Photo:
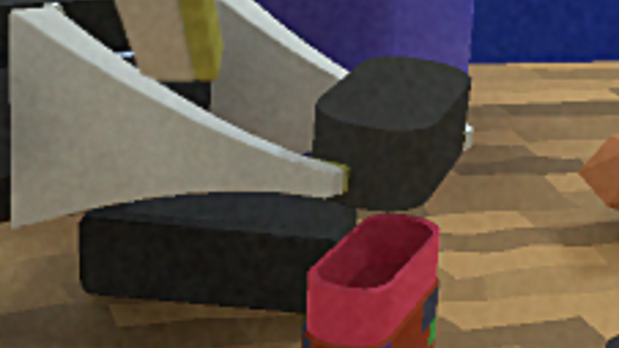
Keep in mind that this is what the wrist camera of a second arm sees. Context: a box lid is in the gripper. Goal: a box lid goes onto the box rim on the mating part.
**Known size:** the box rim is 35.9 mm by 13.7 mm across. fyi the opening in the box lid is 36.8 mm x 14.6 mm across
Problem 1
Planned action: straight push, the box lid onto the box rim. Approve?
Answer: Not yet. Tilt the box lid's back end 2 degrees left, pivoting on its leading end. Twist it 4 degrees clockwise, as seen from its back end. Move the box lid 1.2 mm left and 9.3 mm towards the camera. Then push it straight on.
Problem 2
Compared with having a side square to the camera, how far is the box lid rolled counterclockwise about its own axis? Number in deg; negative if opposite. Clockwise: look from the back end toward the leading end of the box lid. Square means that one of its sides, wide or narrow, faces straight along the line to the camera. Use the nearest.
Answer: -13
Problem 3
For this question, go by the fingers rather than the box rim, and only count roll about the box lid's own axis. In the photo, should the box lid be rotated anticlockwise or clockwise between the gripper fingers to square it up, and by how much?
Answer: It should be rotated 13° clockwise between the fingers.
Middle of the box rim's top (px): (377, 250)
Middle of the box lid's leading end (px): (389, 167)
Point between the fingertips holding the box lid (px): (409, 159)
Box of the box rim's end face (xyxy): [308, 213, 440, 293]
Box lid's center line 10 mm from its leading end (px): (395, 109)
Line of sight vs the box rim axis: 67 degrees
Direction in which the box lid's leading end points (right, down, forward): [-0.13, 0.87, 0.48]
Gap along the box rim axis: 11.2 mm
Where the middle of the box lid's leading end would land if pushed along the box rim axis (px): (385, 229)
